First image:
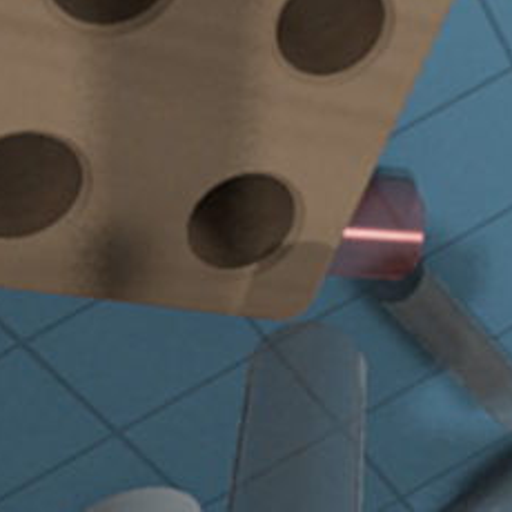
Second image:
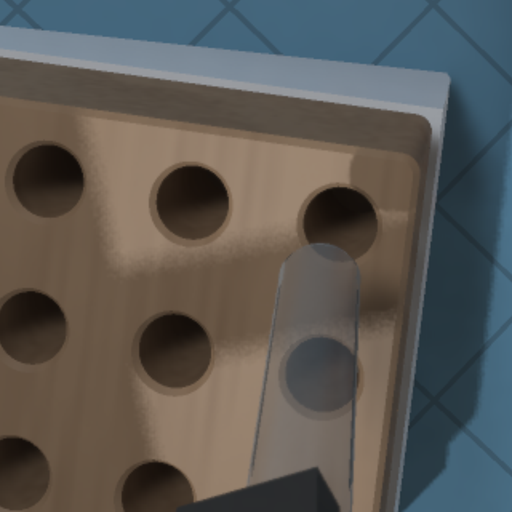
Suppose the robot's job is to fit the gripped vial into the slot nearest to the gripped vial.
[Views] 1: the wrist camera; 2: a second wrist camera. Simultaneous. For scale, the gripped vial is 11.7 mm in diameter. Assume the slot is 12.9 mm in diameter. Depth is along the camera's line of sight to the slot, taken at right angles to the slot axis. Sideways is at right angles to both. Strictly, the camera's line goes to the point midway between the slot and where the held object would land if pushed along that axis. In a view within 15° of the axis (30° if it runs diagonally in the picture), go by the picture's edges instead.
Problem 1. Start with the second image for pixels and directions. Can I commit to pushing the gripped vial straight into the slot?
No. Swing the gripped vial's tail end 15 deg left and 16 deg towards the camera, pivoting on its tip. Shift the gripped vial 0.5 mm left and 1.0 mm away from the camera. Then guide it straight in.
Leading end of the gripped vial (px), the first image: (307, 363)
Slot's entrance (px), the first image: (244, 226)
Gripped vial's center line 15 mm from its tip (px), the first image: (296, 483)
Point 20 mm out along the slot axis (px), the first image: (297, 340)
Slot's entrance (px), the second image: (339, 226)
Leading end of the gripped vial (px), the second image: (320, 272)
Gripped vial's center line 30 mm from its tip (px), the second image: (302, 460)
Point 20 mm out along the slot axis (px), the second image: (317, 271)
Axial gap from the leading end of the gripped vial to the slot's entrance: 22.3 mm
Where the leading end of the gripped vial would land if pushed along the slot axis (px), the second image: (344, 222)
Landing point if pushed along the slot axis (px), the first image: (247, 233)
